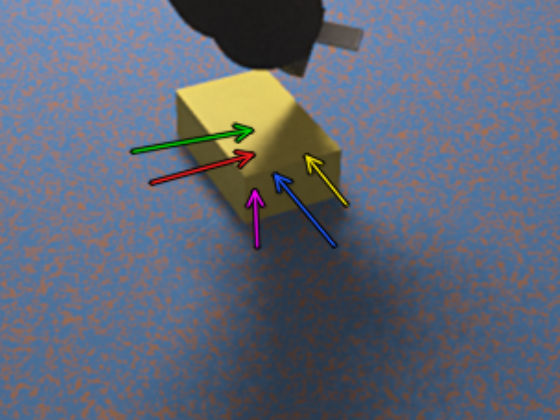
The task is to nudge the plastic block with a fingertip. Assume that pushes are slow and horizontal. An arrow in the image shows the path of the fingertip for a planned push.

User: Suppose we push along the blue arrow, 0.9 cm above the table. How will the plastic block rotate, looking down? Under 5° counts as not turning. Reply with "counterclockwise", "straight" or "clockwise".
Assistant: straight
